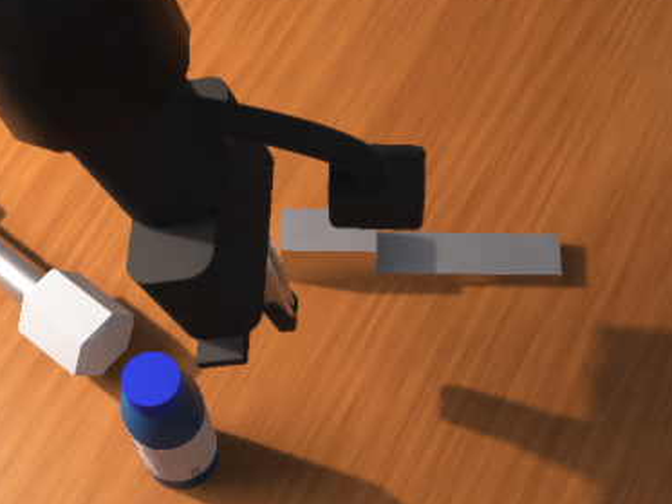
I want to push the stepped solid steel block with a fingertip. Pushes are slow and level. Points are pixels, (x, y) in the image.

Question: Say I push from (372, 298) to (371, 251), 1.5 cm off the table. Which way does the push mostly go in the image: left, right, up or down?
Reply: up

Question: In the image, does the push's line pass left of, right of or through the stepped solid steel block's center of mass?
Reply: Left of it

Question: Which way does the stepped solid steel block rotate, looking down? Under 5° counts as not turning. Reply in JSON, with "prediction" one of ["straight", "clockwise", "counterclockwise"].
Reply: {"prediction": "clockwise"}
